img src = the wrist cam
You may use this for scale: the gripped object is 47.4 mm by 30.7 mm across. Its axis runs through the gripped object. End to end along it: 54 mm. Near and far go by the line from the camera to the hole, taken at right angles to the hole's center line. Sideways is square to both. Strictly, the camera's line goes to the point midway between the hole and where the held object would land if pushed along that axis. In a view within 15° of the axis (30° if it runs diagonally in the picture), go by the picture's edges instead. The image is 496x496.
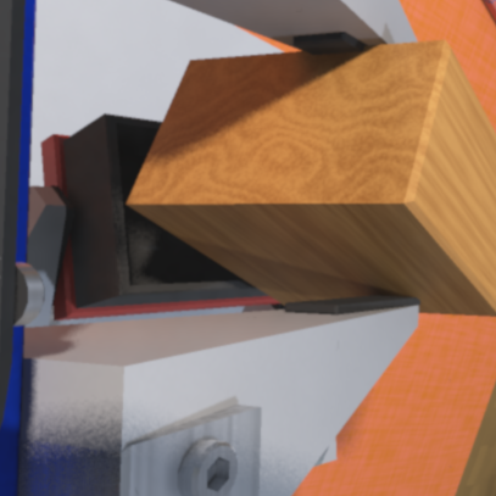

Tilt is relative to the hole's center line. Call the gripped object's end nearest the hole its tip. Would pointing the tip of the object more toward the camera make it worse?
Yes
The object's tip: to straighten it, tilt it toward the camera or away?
Away, by 13.9°.
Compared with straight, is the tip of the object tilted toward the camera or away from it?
The tip is tilted 13.9° toward the camera.
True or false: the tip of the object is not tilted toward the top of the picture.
False
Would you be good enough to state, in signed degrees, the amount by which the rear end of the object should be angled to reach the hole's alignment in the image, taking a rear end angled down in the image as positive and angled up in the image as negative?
-16.9°
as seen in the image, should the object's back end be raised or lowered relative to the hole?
it should be raised.
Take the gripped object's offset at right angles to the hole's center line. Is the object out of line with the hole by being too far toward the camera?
Yes
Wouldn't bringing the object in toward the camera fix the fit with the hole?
No
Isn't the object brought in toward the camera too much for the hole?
Yes
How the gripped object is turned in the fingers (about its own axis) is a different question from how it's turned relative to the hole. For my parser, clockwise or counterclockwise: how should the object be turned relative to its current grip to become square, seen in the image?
counterclockwise
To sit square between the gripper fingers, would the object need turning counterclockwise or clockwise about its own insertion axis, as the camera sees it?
Counterclockwise
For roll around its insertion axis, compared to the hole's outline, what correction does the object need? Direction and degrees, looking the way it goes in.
Counterclockwise 24.5°
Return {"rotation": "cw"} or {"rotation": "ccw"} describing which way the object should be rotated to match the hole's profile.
{"rotation": "ccw"}
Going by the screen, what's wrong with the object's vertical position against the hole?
It's high
